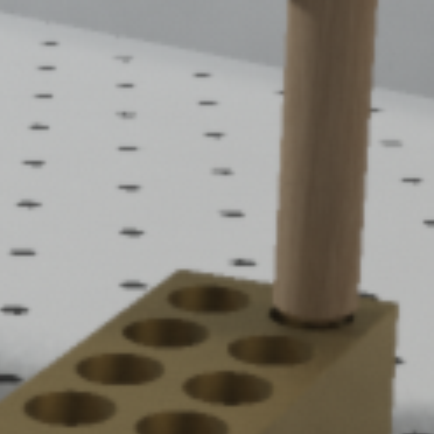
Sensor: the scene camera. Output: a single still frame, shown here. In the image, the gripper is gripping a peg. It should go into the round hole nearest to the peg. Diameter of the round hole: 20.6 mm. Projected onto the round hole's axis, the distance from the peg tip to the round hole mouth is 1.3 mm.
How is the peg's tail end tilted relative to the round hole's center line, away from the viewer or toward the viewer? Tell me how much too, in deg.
0 degrees
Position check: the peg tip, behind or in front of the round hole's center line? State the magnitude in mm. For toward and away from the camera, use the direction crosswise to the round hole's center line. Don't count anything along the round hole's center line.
Unclear from this view: probably between 6.0 mm in front and 5.0 mm behind. I'd look again from closer, or from another side.
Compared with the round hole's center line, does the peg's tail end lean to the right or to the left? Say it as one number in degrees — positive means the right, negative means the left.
+1
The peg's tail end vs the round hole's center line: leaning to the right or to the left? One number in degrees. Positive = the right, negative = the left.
+1
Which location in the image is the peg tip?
(315, 311)
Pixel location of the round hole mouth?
(311, 315)
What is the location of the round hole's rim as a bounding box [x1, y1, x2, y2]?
[268, 301, 354, 330]
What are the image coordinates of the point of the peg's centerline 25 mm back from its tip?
(320, 211)
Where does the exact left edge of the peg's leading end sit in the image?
(280, 309)
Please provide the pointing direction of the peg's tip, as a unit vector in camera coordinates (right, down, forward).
[-0.01, 0.92, 0.39]
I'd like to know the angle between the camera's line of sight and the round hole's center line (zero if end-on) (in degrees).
70
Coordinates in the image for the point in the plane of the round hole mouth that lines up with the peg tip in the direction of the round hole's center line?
(314, 316)
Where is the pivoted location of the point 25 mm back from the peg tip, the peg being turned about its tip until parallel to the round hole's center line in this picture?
(319, 211)
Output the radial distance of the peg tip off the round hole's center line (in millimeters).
0.9
